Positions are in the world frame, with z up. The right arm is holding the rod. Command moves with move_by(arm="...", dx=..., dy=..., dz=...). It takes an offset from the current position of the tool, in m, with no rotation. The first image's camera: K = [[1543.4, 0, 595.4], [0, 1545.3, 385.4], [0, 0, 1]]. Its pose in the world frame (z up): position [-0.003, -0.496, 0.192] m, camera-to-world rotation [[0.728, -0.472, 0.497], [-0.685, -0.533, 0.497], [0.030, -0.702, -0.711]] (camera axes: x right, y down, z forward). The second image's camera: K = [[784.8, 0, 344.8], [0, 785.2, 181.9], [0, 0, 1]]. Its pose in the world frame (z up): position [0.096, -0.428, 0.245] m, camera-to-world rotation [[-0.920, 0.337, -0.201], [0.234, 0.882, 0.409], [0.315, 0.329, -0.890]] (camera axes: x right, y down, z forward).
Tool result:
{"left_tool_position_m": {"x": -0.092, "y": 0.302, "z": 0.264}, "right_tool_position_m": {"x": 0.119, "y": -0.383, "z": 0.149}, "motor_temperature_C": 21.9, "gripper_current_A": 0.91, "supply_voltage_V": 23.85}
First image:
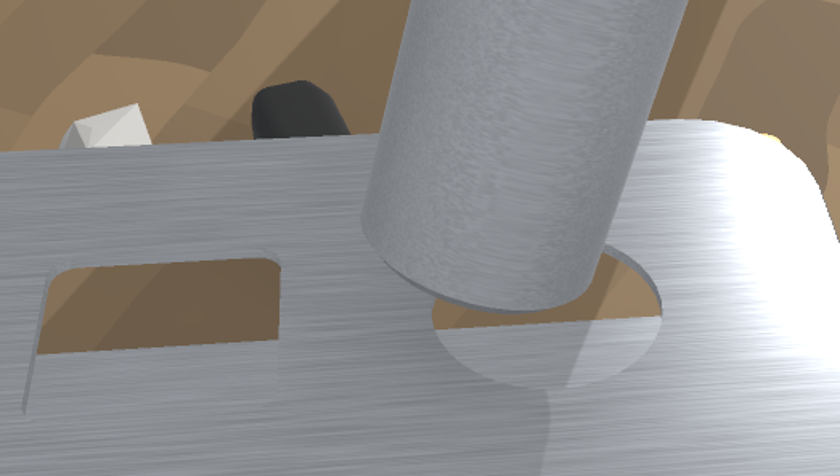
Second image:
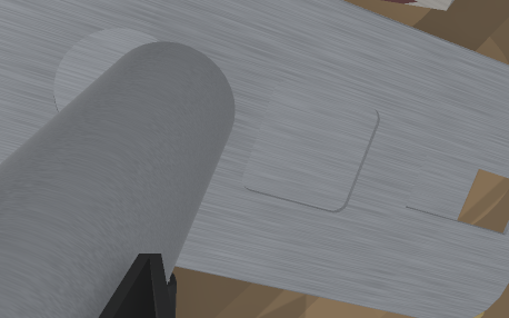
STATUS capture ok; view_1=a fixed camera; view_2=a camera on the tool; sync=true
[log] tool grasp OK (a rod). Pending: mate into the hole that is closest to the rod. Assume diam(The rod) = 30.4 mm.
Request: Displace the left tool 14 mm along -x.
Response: move_by(arm="left", dx=-0.014, dy=0.000, dz=0.000)
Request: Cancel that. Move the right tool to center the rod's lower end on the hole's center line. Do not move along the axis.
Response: move_by(arm="right", dx=0.010, dy=-0.003, dz=0.000)
